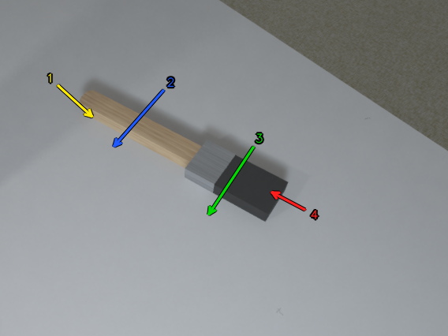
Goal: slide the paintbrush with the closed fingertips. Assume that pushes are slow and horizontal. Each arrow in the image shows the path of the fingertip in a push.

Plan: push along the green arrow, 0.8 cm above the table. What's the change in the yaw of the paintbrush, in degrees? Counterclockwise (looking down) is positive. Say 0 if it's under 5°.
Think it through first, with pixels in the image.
The push goes from (253, 147) to (209, 213).
In the image, it goes mostly down.
The center of mass is at (186, 153).
The push's line passes right of the center of mass.
Pushing down, right of the center of mass, turns it clockwise.
Answer: -35
